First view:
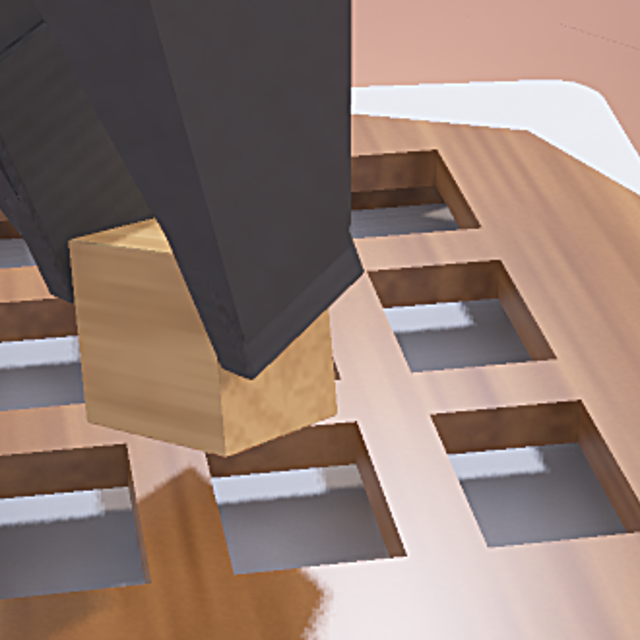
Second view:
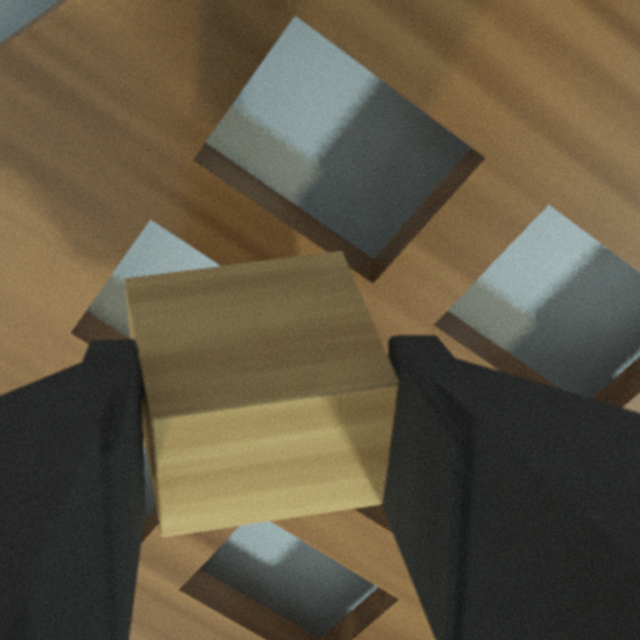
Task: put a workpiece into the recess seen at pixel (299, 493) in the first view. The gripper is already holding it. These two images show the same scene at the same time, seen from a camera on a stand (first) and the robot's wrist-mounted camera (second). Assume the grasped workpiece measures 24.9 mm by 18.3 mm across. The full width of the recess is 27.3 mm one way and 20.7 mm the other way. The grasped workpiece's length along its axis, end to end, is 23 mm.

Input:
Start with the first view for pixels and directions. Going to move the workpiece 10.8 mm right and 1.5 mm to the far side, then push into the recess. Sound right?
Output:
No. Swing the workpiece's tail end 5° right and 19° to the near side, pivoting on its leading end. Roll it 36° clockwise, as seen from its tail end. Then make that move, and slide it straight in.
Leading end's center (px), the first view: [210, 419]
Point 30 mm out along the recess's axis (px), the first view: [301, 284]
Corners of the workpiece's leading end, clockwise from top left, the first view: [87, 423], [196, 385], [337, 415], [226, 458]
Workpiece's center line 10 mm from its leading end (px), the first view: [203, 338]
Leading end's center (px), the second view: [234, 325]
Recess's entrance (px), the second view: [196, 334]
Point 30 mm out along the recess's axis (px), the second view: [159, 474]
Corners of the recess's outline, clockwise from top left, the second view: [150, 219], [326, 336], [236, 436], [70, 333]
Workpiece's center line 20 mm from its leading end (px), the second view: [269, 445]
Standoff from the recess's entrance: 12.0 mm
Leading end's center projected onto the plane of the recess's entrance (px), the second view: [245, 277]
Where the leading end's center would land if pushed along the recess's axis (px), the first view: [211, 500]
